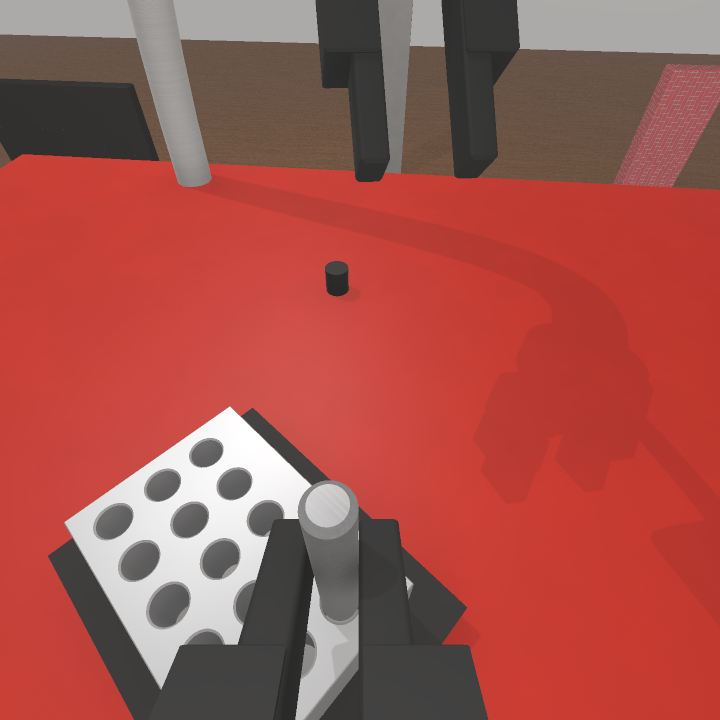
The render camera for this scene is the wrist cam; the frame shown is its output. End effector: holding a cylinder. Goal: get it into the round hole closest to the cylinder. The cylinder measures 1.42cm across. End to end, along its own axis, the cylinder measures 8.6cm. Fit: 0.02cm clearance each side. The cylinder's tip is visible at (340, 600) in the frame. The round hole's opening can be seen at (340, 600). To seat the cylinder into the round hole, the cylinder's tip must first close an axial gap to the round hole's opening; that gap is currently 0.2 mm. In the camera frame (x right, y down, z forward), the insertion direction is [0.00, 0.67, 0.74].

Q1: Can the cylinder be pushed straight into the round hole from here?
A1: Yes. It's lined up and straight, so push it straight in.
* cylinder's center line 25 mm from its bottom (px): (338, 581)
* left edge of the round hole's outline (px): (321, 600)
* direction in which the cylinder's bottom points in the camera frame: [0.00, 0.67, 0.74]
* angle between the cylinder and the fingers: 60°
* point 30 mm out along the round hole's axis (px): (337, 577)
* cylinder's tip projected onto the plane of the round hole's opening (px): (340, 600)
